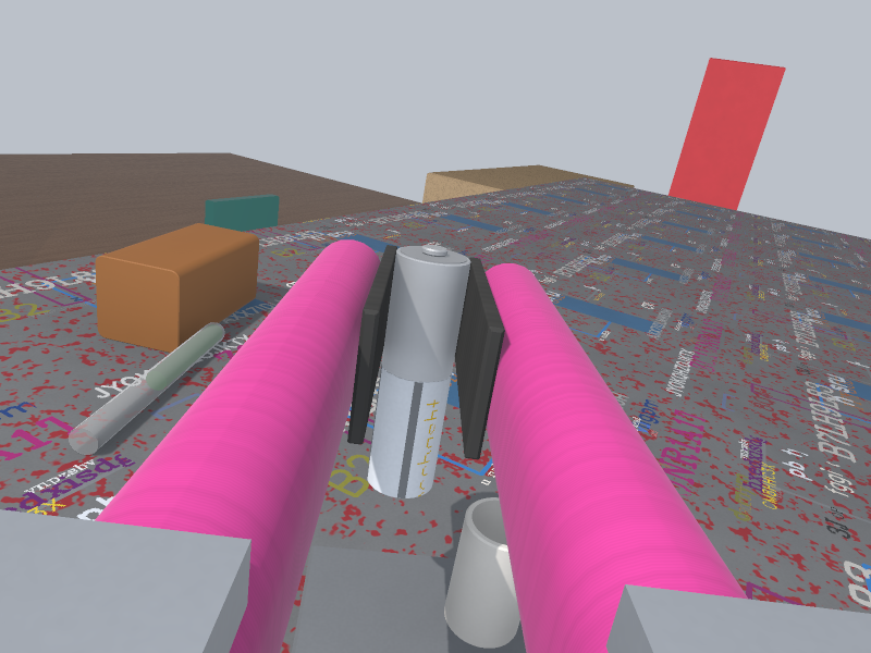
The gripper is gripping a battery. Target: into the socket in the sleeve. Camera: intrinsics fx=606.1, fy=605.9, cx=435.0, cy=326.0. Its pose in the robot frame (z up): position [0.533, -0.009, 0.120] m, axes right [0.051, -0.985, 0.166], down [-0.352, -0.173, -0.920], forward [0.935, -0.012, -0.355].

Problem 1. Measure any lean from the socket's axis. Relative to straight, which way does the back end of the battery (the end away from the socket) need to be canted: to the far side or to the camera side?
Camera side
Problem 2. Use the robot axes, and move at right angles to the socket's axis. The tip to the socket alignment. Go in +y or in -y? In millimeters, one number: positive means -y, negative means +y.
24
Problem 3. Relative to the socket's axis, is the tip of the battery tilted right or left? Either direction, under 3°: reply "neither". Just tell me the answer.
neither
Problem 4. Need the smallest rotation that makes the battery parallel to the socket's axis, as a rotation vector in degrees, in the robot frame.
[1, -2, 0]
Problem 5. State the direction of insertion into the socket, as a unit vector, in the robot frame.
[0.00, 0.00, -1.00]
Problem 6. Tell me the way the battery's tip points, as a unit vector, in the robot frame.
[-0.04, -0.02, -1.00]
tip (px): (399, 480)
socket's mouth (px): (505, 521)
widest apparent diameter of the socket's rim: 69 px
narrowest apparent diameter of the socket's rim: 42 px
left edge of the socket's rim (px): (472, 513)
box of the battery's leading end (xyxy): [367, 461, 432, 500]
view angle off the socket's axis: 53°
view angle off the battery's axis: 57°
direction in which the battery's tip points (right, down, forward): [-0.15, 0.94, 0.32]
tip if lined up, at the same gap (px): (511, 498)
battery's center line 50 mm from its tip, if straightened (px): (438, 257)
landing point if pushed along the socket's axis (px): (395, 503)
